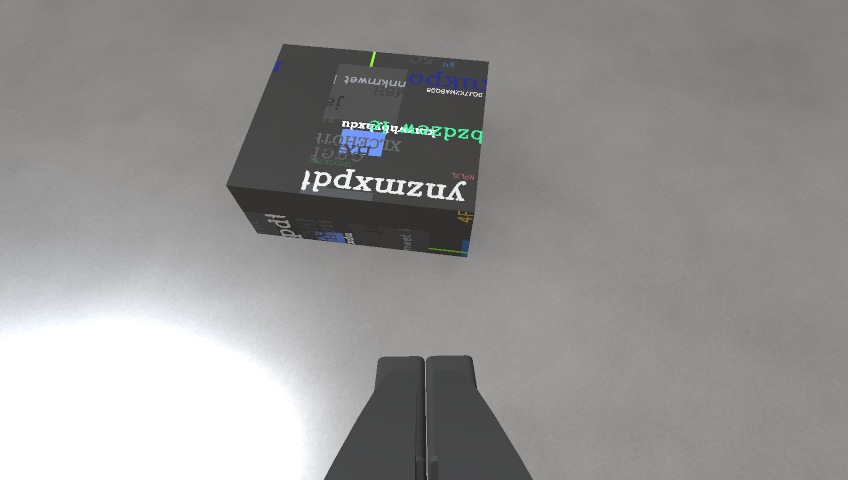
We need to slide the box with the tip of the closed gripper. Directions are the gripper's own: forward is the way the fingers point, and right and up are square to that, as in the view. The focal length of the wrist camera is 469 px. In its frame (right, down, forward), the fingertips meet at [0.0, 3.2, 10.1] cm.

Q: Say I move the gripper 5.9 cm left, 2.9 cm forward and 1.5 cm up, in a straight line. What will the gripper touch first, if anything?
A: Nothing

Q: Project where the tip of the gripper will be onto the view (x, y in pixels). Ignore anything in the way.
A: [194, 266]
